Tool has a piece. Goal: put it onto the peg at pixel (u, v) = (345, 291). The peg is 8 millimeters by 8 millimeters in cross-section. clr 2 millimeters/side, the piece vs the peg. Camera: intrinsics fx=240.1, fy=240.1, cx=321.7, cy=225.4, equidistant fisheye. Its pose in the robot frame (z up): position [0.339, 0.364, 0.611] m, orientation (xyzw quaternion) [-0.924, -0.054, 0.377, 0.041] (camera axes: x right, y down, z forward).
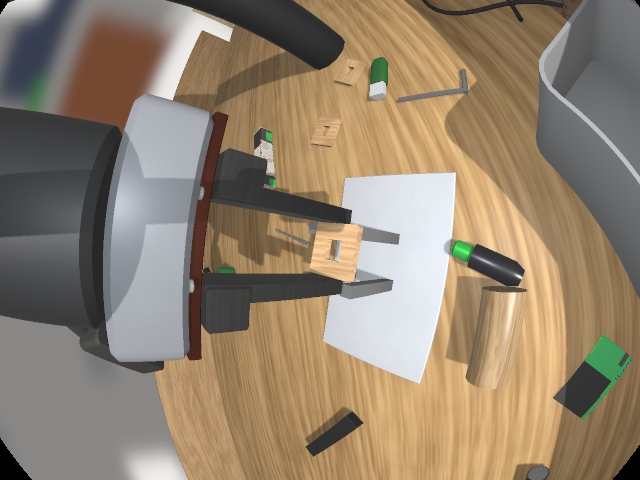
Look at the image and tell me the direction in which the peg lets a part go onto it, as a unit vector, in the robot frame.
[0.00, 0.00, -1.00]
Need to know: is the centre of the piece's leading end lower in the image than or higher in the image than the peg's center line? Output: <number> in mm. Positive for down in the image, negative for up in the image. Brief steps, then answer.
Leading end at [337, 250], peg at [345, 291]
Gap along the axis ≈ 1.3 mm
Pushed straight on, it lands at [339, 250]
Its miss has a component of 40.6 px up in the image
Scale that way ≈ 1.67 px/mm
Offset = 40.6 / 1.67 = 24.3 mm
So: -24.3
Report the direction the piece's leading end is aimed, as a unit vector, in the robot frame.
[0.00, -0.07, -1.00]
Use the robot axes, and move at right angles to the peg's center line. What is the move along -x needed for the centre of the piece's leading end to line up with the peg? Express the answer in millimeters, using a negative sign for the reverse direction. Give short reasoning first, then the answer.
Move down in the image ≈ 24.3 mm, along [0.22, -0.97, 0.00]
Move farther from the camera ≈ -4.0 mm, along [-0.97, -0.22, 0.00]
x: 24.3 × 0.22 + -4.0 × -0.97 = 9.2 mm
So: -9.2
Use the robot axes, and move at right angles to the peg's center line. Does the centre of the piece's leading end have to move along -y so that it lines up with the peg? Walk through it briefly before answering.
Move down in the image ≈ 24.3 mm, along [0.22, -0.97, 0.00]
Move farther from the camera ≈ -4.0 mm, along [-0.97, -0.22, 0.00]
y: 24.3 × -0.97 + -4.0 × -0.22 = -22.7 mm
So: yes
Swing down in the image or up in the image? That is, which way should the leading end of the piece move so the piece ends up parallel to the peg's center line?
up
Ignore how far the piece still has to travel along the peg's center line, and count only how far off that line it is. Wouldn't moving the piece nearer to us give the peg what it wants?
Yes
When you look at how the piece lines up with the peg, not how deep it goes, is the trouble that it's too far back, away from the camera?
Yes
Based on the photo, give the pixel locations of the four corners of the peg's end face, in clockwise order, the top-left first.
[341, 283], [352, 286], [349, 299], [339, 296]
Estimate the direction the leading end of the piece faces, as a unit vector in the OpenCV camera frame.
[0.68, 0.19, 0.71]
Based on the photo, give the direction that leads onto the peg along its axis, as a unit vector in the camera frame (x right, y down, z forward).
[0.69, 0.12, 0.71]
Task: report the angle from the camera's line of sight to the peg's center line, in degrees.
39
